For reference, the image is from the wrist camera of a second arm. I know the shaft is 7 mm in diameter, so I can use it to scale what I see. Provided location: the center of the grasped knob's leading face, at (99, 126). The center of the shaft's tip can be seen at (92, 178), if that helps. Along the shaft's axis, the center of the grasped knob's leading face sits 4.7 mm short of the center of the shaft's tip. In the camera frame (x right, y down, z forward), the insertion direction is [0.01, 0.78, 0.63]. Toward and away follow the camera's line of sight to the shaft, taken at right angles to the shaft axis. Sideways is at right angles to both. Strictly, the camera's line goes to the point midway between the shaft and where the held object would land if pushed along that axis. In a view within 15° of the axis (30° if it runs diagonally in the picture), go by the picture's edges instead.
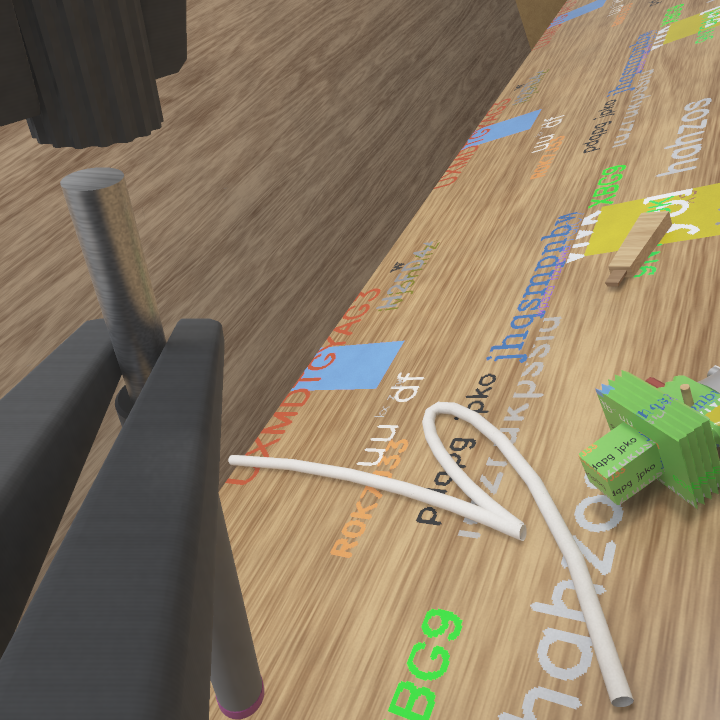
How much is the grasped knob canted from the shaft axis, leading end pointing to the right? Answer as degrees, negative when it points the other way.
0.0
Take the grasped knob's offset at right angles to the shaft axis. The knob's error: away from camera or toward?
Away from the camera.
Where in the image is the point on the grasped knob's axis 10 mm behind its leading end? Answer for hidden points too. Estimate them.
(73, 30)
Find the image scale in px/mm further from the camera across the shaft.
3.2
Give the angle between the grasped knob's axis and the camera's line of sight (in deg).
73.7°
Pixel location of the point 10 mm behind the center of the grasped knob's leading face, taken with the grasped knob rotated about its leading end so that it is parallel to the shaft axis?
(73, 30)
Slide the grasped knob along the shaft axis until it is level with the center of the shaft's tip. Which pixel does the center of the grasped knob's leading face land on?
(109, 166)
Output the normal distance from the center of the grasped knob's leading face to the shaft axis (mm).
3.9 mm
